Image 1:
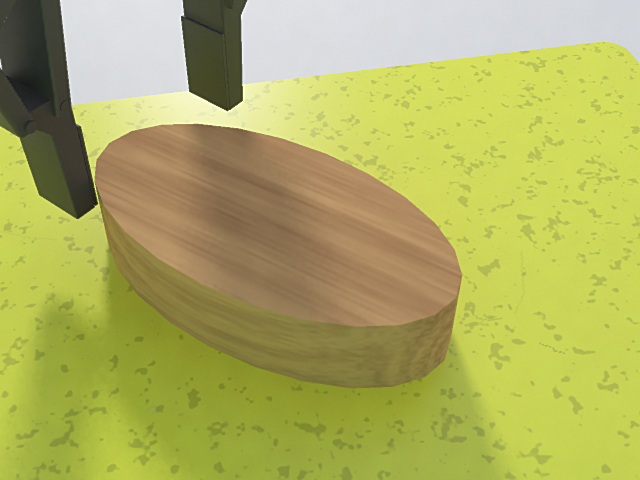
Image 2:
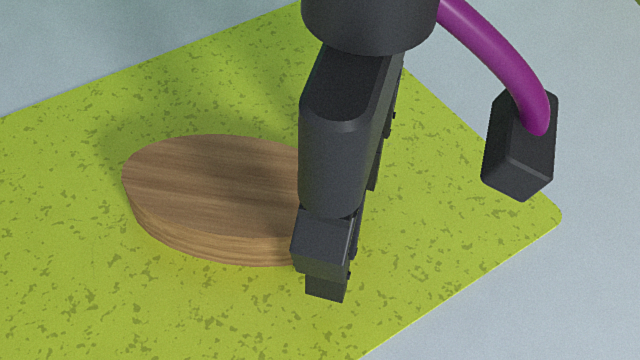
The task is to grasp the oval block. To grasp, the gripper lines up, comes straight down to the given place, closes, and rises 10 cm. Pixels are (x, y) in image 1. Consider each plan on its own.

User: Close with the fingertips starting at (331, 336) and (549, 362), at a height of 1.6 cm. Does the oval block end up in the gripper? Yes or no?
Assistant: No

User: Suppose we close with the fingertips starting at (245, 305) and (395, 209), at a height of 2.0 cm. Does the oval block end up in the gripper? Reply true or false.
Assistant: false
